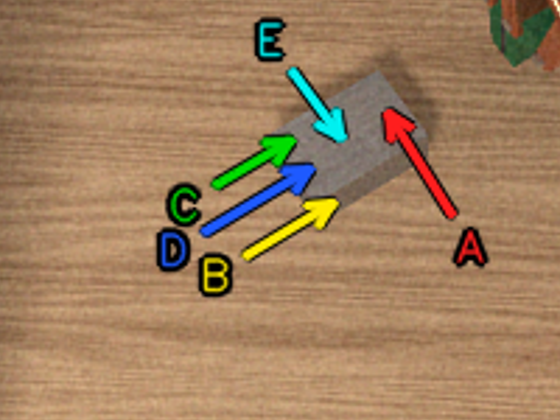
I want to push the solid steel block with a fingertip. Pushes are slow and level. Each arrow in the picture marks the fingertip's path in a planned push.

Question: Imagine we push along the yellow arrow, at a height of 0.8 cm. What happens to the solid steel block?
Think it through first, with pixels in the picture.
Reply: The push goes from [246, 255] to [332, 203].
In the picture, it goes mostly right.
The center of mass is at [348, 146].
The push's line passes below the center of mass.
Pushing right, below the center of mass, turns it counterclockwise.
Answer: It slides, and turns counterclockwise by about 15° (seen from above).
